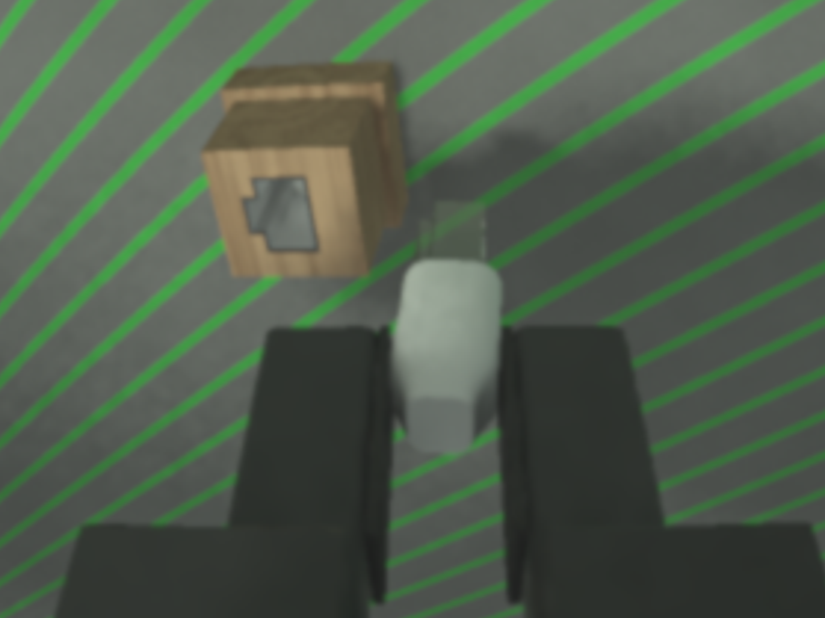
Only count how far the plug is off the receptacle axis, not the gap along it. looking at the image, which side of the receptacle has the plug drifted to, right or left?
right
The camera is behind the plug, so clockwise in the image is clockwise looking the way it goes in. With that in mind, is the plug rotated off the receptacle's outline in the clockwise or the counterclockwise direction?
It's rotated off in the clockwise direction.
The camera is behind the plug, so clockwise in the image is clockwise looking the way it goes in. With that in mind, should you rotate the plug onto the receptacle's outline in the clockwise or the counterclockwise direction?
Rotate it in the counterclockwise direction.
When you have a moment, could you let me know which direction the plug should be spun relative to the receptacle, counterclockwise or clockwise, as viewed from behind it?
Counterclockwise
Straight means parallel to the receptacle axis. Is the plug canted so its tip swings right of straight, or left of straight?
Left
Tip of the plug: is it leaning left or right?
Left.
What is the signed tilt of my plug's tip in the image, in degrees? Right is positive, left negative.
-3°
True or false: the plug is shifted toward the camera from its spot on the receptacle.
True
